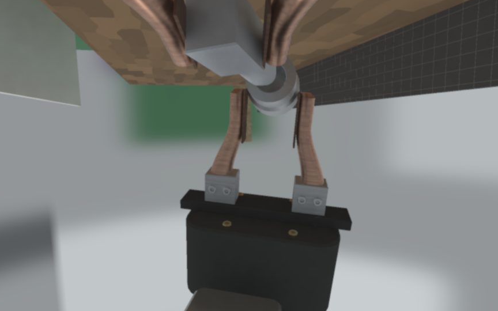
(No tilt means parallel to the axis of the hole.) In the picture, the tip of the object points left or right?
right

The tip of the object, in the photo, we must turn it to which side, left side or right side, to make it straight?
left

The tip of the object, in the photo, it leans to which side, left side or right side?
right

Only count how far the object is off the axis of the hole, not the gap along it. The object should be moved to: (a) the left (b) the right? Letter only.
b
